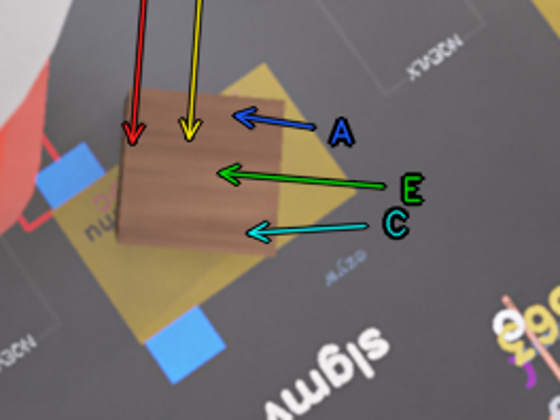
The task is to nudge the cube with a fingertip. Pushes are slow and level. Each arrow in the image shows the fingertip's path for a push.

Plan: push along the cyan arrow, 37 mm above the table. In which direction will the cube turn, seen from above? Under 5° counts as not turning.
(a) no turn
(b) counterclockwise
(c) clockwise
c
